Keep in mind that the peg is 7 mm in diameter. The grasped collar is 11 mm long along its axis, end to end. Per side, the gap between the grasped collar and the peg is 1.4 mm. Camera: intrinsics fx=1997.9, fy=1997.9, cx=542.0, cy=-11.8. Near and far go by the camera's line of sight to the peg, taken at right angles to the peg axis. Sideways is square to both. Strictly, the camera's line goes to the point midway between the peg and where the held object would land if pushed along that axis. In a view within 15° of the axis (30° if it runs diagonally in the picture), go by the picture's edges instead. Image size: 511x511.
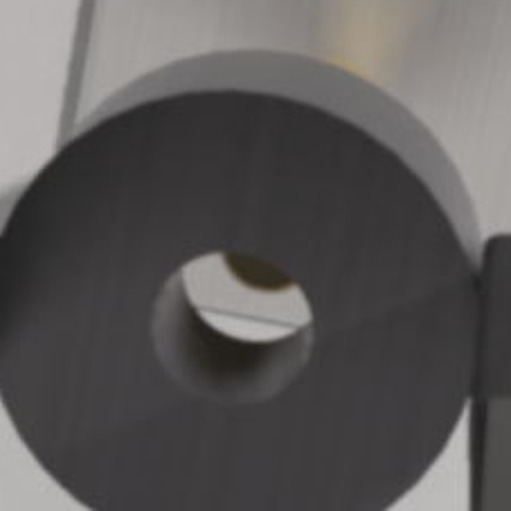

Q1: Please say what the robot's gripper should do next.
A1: It's lined up and straight, so push it straight on.

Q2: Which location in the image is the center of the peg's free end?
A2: [268, 248]

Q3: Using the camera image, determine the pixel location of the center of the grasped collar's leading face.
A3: [256, 270]

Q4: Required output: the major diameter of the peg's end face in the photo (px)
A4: 89 px

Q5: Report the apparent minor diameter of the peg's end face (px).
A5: 84 px

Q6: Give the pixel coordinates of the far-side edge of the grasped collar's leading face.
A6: [176, 465]

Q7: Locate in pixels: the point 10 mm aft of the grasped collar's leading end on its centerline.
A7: [233, 326]

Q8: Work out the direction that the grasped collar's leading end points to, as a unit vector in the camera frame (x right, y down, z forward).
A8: [0.00, -0.20, 0.98]

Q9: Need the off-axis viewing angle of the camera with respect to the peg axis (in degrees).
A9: 20.5 degrees

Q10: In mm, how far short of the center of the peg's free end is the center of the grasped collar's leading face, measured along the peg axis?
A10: 5.6 mm

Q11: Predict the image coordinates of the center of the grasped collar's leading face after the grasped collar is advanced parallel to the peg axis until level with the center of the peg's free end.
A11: [268, 242]
